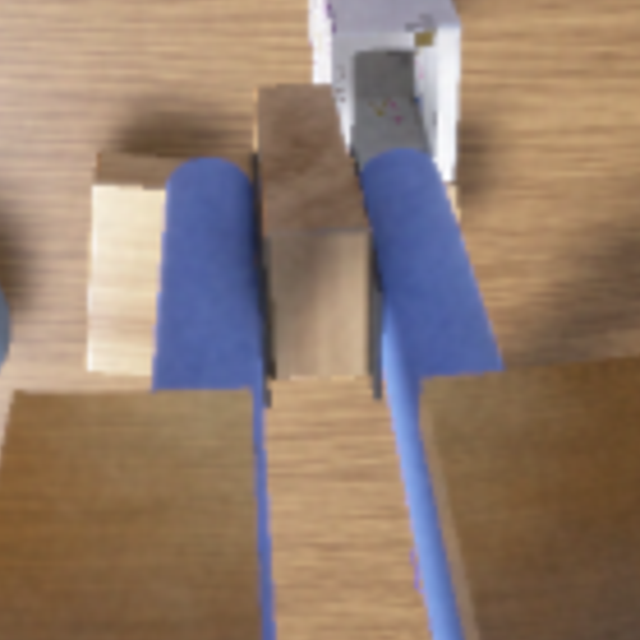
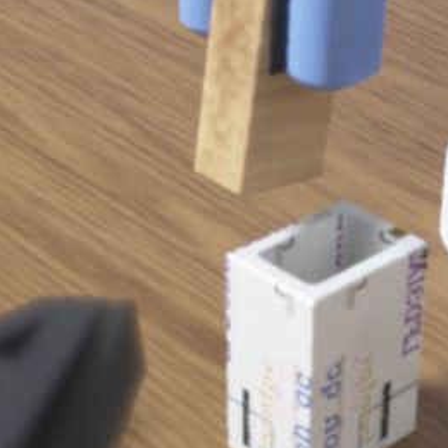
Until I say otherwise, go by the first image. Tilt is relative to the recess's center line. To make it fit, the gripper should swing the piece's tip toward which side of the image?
Right
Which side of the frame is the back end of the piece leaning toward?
Right
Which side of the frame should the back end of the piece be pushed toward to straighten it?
Left
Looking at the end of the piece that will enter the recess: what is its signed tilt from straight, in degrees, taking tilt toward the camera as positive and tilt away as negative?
-10°
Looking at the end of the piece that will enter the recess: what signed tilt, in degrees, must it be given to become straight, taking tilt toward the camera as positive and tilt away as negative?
10°
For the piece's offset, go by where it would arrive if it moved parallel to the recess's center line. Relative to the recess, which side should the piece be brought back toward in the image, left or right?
Right
